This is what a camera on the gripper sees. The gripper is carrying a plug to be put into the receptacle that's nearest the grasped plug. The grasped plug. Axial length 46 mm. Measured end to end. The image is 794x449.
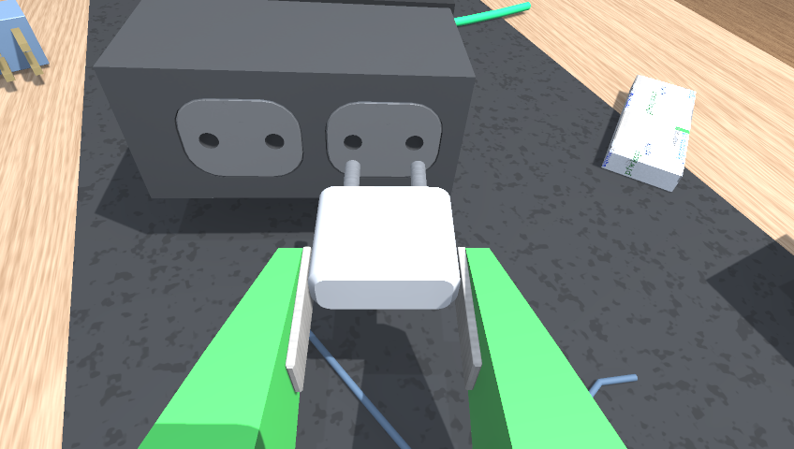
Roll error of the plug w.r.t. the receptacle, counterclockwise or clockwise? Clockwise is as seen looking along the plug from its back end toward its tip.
Counterclockwise
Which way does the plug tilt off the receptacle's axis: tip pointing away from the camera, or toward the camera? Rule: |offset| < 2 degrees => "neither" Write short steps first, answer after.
If it were straight, the plug would be seen about 39° from end-on
It's seen about 40° from end-on
Its back end leans 40 - 39 = 1° away from the camera, so its tip points toward the camera
=> neither
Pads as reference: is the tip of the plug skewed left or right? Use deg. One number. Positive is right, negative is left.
0
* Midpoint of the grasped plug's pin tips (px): (385, 165)
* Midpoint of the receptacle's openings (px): (383, 142)
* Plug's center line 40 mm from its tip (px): (384, 275)
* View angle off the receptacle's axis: 37 degrees
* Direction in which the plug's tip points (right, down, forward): [-0.02, -0.75, 0.66]
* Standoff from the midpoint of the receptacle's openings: 10.3 mm
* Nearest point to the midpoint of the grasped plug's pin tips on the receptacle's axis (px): (385, 164)
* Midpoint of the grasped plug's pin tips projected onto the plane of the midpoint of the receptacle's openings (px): (383, 143)
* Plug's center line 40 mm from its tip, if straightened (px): (395, 273)
